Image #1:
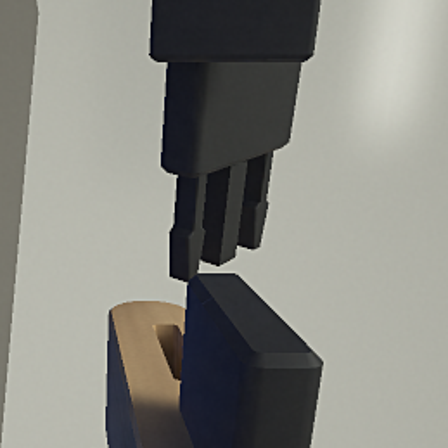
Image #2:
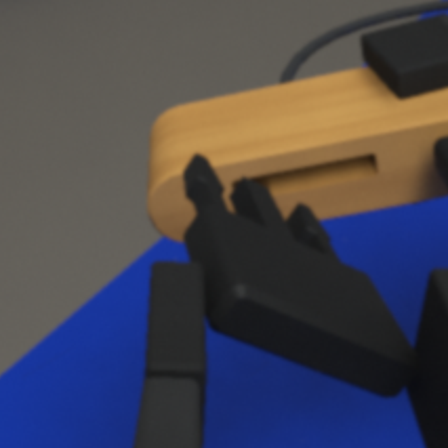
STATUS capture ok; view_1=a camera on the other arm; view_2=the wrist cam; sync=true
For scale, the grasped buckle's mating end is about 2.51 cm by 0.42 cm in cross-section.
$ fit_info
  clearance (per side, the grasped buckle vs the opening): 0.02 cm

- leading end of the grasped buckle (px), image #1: (216, 260)
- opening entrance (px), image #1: (175, 349)
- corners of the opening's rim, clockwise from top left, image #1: (152, 324), (177, 324), (205, 380), (174, 380)
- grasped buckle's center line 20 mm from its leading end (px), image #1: (230, 144)
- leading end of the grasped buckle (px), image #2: (247, 190)
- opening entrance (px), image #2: (304, 178)
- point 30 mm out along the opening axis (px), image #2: (336, 288)
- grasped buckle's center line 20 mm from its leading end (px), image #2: (282, 265)
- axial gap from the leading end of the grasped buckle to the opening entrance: 12.9 mm
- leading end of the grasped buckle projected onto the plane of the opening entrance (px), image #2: (241, 150)
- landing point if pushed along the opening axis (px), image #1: (210, 330)

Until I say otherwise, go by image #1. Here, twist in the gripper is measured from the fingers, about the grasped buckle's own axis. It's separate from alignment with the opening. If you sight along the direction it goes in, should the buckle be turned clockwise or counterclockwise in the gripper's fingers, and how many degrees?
Counterclockwise, 30.4 degrees

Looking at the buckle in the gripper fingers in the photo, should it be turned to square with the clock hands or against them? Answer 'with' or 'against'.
against

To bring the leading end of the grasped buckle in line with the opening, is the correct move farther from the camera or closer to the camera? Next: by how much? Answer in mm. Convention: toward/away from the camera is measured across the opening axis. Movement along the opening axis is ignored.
11.3 mm closer

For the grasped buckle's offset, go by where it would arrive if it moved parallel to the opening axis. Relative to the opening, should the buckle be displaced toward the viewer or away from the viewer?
Toward the viewer

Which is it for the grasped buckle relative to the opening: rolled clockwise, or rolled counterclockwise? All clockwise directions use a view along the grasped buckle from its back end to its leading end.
clockwise

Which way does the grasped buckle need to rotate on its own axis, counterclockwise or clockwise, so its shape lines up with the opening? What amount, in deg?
44.7° counterclockwise

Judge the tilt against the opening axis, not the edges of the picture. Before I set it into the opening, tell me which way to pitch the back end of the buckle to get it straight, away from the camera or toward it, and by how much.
Away from the camera by 8.7°

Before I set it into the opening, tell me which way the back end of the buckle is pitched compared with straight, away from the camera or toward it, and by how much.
Toward the camera by 8.7°

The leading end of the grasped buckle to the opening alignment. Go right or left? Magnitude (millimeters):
5.7 mm left

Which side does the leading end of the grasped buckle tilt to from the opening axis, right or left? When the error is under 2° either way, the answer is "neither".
neither
